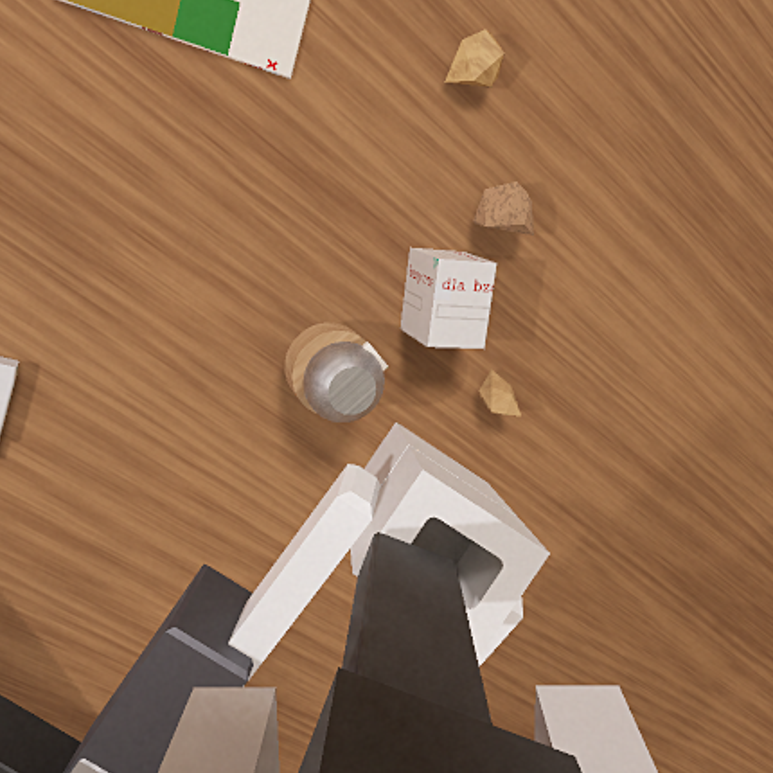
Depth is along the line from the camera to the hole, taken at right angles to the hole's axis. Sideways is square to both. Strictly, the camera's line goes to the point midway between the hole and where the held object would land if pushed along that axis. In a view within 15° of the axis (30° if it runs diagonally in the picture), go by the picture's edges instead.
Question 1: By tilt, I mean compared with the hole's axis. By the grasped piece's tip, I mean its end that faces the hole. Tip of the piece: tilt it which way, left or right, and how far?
4° to the left
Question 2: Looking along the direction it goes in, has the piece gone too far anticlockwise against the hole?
Yes
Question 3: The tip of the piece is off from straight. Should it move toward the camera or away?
toward
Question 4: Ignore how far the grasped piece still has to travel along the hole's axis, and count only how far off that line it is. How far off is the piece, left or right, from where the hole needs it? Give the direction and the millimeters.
7.0 mm left
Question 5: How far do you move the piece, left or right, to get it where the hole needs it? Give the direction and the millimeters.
7.0 mm right
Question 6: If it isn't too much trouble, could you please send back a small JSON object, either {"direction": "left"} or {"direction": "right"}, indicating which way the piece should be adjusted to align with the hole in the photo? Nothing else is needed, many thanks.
{"direction": "right"}
